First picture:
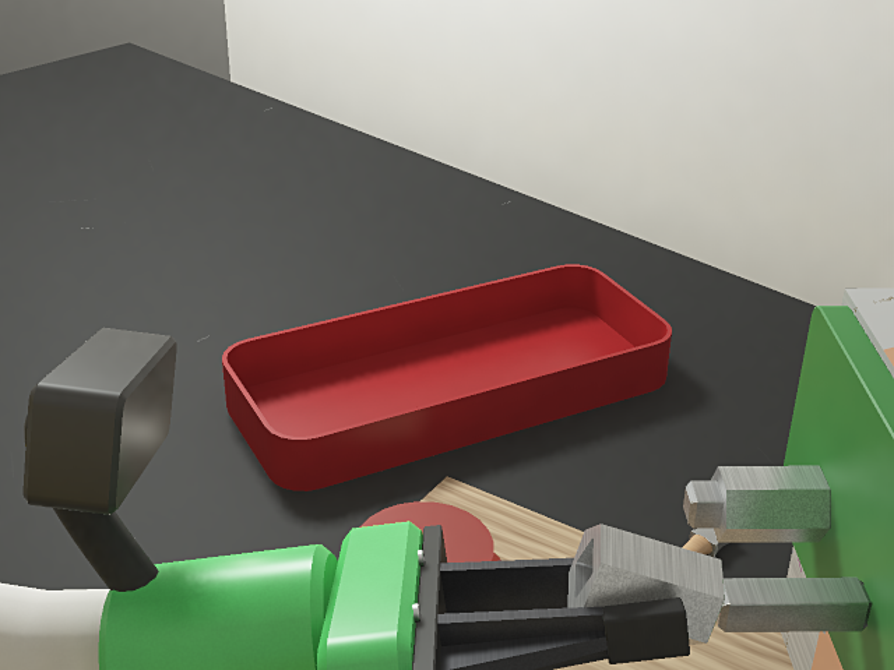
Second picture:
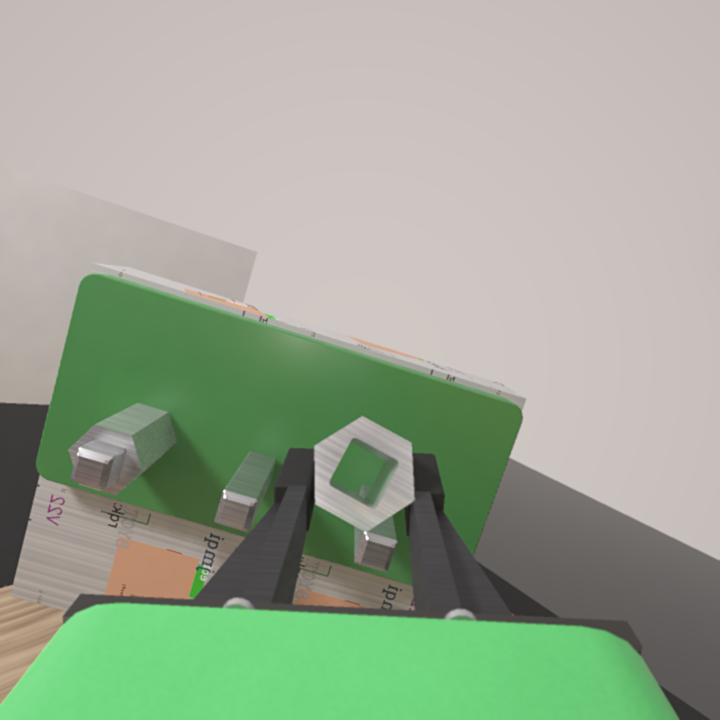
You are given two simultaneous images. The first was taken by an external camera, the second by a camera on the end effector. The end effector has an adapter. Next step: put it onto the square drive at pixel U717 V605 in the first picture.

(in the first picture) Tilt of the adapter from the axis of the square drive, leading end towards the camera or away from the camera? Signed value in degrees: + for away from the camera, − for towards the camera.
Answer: 10
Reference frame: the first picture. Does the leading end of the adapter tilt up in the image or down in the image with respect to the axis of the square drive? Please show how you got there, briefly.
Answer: Leading end at (704, 603)
30 mm back along its center line: (607, 574)
If it were straight, that would be at (600, 603)
The difference has a component of 28.9 px up in the image
At about 3.59 px/mm, that's 28.9 / 3.59 = 8.1 mm
Its tail end leans asin(8.1 / 30) = 16° that way, so its leading end points down in the image
Final answer: down
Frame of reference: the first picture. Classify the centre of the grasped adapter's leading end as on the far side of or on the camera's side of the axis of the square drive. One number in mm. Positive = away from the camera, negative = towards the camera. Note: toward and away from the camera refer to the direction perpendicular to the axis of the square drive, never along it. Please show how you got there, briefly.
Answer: The first picture: leading end at (704, 603), square drive at (717, 605)
The second picture: leading end at (357, 469), square drive at (234, 513)
Let g be the gap along the axis, d the offset away from the first picture's camera, and s the offset downward in the first picture
s ≈ -0.7 mm
In the first picture it looks 3.4 mm out along the axis: 0.97 g + 0.23 d = 3.4
In the second picture it looks -27.9 mm out along the axis: 0.46 g + 0.72 d + 0.52 s = -27.9
Solving: g = 14.8 mm, d = -47.7 mm
Final answer: -47.7
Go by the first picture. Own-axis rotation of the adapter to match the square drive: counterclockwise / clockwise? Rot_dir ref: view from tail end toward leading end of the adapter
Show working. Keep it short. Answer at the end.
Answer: Across its leading end, its midline runs from (702, 567) to (707, 641)
Matched to the square drive, that would run from (698, 572) to (711, 635)
So it's rolled about 11° clockwise
Final answer: counterclockwise
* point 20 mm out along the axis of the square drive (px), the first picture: (655, 605)
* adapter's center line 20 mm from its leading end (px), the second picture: (360, 471)
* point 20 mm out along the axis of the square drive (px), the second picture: (219, 541)
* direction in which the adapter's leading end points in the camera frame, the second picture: [-0.05, 0.19, 0.98]
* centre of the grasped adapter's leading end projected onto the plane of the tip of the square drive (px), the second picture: (356, 454)
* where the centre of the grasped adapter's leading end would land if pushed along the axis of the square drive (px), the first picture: (756, 602)
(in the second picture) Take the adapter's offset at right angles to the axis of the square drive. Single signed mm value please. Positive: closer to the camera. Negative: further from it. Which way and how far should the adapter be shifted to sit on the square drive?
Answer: -33.0
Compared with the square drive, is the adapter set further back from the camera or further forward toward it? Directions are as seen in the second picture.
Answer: Further forward
